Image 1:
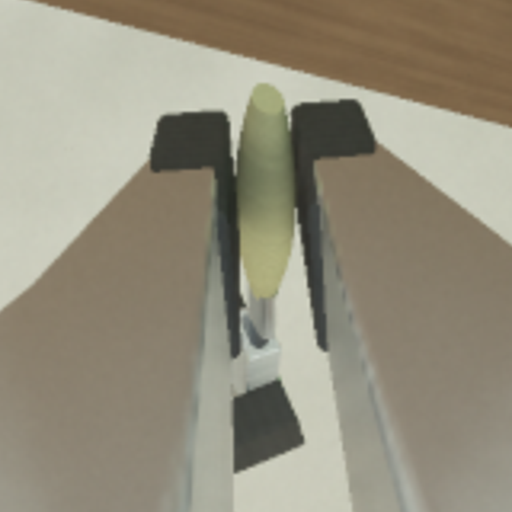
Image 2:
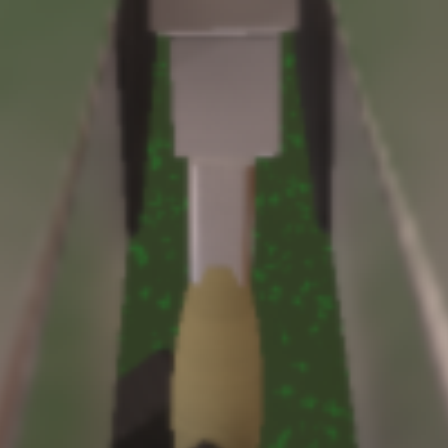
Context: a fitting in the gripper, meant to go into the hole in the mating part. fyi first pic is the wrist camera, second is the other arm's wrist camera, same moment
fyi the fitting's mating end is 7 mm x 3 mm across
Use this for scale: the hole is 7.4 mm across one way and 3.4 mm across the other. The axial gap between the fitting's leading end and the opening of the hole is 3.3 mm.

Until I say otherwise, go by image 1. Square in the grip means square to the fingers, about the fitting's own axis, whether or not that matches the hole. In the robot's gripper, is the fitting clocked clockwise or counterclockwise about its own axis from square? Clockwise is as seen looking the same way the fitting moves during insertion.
counterclockwise
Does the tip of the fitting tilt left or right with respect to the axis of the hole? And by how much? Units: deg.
right, 1.9°
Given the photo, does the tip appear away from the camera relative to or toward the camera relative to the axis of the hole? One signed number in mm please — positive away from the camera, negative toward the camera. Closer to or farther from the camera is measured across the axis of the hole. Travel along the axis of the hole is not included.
0
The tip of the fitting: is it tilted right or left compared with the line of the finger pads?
left
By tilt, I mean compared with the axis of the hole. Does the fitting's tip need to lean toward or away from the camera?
It needs to lean toward the camera.
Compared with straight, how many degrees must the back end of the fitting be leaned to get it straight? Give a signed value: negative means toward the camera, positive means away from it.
+3.3°
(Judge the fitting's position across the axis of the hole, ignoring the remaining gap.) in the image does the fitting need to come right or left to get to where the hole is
left
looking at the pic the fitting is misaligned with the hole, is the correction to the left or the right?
to the left
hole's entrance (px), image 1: [254, 330]
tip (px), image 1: [261, 322]
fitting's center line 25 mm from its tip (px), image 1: [263, 257]
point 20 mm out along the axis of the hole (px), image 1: [260, 275]
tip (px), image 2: [222, 157]
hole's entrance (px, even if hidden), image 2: [226, 139]
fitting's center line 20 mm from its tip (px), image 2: [219, 298]
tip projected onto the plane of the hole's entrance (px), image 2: [221, 133]
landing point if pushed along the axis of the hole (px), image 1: [260, 331]
